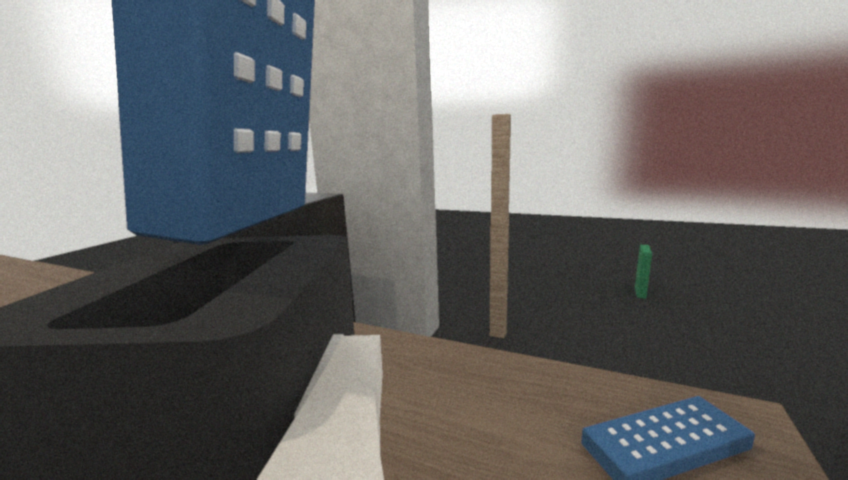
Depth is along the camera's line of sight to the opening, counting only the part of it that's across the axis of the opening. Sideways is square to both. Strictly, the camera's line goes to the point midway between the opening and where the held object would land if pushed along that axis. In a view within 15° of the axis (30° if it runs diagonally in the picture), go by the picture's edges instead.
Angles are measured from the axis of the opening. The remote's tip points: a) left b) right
a
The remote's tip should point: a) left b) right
b
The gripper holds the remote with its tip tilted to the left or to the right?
The tip is tilted to the left.
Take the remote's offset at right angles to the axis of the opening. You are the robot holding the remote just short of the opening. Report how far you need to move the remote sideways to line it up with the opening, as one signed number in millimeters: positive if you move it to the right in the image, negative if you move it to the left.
-6.3 mm
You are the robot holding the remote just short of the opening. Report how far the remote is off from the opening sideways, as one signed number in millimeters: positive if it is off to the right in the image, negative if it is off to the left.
+6.3 mm
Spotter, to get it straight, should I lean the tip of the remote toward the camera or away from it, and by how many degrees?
Toward the camera, 6°
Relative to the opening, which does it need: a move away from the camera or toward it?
toward
